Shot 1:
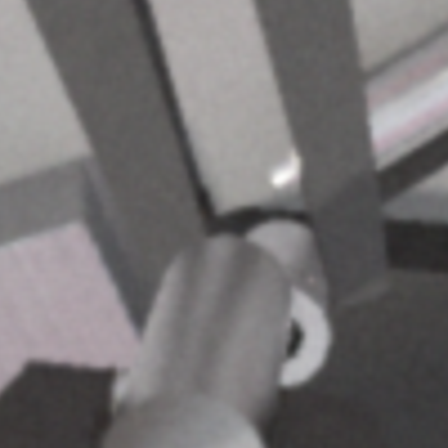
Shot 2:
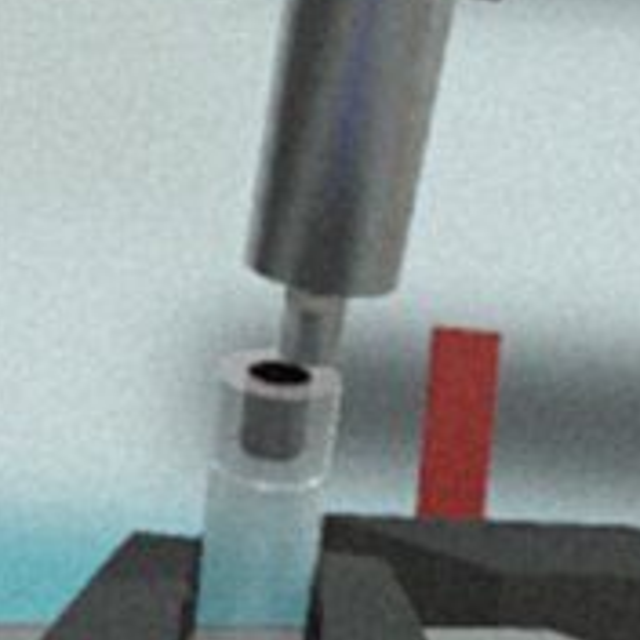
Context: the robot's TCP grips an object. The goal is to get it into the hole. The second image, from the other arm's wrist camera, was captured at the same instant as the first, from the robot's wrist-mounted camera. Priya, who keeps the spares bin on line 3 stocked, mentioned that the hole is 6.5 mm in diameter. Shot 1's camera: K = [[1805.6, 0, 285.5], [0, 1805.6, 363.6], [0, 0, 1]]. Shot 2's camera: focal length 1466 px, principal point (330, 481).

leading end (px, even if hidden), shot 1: (233, 275)
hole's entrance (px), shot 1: (275, 337)
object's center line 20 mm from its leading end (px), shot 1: (217, 336)
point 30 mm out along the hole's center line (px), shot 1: (269, 420)
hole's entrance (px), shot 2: (279, 373)
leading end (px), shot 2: (305, 356)
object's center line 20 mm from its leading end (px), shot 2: (345, 136)
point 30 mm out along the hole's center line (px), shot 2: (316, 64)
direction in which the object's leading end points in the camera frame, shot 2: [-0.17, 0.90, 0.40]
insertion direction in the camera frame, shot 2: [-0.12, 0.88, 0.45]
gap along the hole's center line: 6 mm
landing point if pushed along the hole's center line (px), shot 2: (298, 417)
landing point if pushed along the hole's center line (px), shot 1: (235, 263)

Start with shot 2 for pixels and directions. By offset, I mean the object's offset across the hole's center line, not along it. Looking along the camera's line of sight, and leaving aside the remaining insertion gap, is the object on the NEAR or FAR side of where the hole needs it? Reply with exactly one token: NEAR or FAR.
NEAR

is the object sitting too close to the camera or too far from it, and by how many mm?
too close to the camera, 10 mm

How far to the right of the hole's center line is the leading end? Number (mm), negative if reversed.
2

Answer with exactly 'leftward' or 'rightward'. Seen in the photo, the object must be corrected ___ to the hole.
leftward

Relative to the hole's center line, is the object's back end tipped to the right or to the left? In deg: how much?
right, 2.9°

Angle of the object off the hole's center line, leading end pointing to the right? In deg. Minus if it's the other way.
-2.9

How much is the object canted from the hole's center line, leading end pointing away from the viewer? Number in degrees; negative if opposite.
-3.1

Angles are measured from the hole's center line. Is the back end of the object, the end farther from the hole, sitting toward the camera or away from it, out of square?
Away from it

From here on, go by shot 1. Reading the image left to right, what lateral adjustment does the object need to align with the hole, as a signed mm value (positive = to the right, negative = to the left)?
+5 mm

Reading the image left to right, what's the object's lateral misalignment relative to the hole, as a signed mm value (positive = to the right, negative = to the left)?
-5 mm

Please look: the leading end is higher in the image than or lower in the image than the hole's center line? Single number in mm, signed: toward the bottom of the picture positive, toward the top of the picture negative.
-9

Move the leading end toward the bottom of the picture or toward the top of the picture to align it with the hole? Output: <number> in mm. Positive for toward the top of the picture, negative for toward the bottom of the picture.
-9
